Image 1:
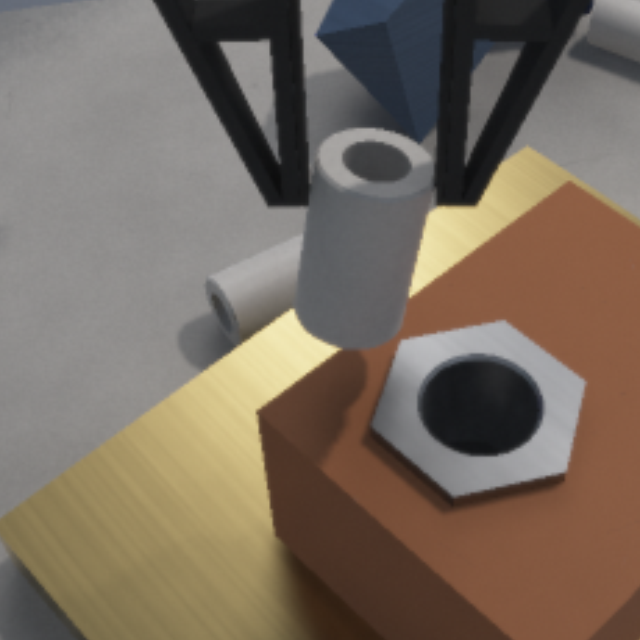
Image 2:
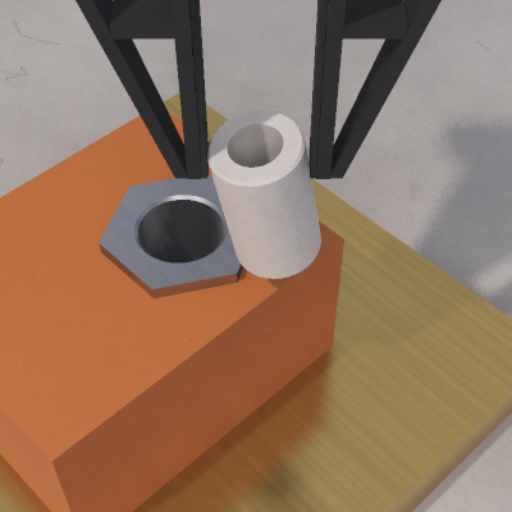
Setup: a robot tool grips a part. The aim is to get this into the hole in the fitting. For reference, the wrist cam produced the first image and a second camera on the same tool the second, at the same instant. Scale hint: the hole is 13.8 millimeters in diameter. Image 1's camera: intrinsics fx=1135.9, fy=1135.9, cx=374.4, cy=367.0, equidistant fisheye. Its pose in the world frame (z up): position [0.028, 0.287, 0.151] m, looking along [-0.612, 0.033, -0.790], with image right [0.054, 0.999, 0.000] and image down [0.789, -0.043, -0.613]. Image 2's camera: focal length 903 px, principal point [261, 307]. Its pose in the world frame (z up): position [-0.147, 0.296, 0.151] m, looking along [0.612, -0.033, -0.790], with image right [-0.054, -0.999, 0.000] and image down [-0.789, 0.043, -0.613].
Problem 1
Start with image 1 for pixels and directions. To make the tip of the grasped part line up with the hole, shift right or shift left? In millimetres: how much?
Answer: Right, 15.8 mm
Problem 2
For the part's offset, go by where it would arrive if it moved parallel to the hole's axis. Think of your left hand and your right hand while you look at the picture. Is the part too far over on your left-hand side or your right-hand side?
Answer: It's too far over on the left-hand side.
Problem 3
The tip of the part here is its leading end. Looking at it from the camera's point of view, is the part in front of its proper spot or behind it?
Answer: behind
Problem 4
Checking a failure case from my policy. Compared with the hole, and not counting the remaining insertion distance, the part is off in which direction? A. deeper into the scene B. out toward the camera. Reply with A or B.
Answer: A
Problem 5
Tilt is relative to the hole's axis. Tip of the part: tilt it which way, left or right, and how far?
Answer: 8° to the right
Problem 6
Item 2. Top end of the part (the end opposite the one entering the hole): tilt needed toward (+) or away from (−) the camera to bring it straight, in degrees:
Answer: 7°
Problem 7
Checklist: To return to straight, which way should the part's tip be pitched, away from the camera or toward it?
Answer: The tip should be pitched 7° away from the camera.
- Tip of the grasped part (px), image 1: [348, 310]
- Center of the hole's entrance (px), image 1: [480, 403]
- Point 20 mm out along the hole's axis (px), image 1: [494, 288]
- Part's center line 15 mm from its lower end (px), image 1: [367, 209]
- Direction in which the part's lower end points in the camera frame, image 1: [-0.15, 0.68, 0.71]
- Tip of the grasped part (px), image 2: [277, 242]
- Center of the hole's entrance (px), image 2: [180, 228]
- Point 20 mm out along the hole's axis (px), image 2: [171, 132]
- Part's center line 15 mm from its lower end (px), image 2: [262, 177]
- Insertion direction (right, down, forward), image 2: [0.00, 0.61, 0.79]
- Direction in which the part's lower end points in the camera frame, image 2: [0.15, 0.52, 0.84]
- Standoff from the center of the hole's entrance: 6.4 mm
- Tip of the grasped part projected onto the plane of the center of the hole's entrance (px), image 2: [277, 270]
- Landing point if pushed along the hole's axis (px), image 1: [349, 344]
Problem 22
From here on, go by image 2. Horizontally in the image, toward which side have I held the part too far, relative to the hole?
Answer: The right.
